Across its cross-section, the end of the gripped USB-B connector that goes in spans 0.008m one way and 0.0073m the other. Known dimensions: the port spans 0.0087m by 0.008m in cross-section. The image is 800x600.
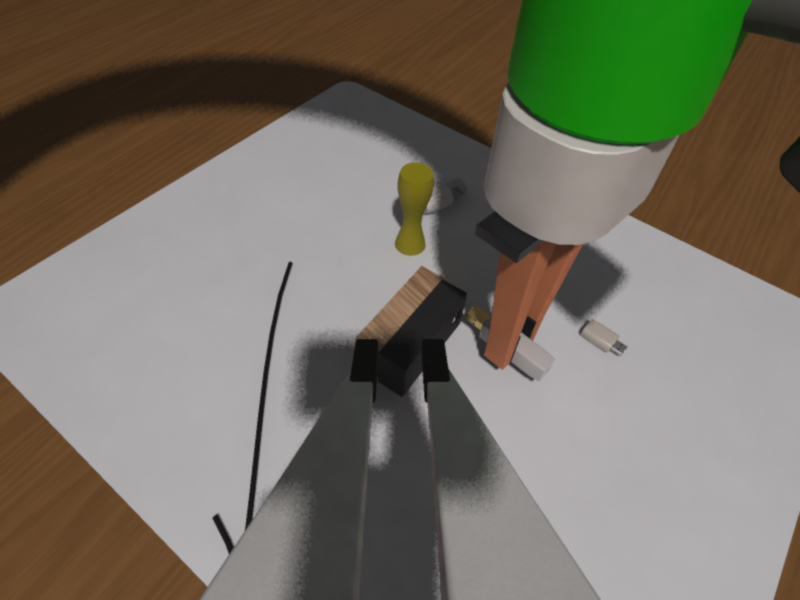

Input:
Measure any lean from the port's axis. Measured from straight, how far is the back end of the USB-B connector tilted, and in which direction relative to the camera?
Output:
6°, toward the camera
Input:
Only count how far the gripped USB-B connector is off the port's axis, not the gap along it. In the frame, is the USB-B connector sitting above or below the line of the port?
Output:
Above
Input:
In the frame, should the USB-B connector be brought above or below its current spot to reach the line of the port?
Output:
Below
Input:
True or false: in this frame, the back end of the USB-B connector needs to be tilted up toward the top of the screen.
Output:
True
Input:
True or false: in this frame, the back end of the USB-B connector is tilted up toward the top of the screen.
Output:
False
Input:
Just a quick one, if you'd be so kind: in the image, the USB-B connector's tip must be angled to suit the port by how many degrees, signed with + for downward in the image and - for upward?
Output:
+8°
